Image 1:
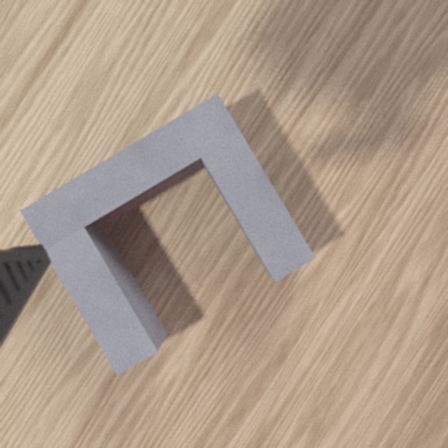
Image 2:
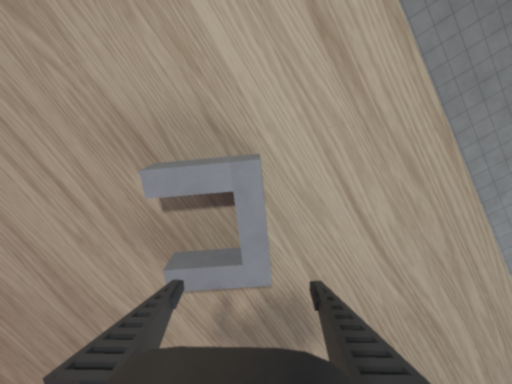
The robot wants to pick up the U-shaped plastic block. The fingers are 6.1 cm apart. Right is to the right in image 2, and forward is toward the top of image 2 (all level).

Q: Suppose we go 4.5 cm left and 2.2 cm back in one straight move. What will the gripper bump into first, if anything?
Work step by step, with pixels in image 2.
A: Path of the gripper's tip: (246, 284) to (160, 319)
Height above the table: 12.9 cm to 12.9 cm
Nothing is in the way.
Answer: Nothing
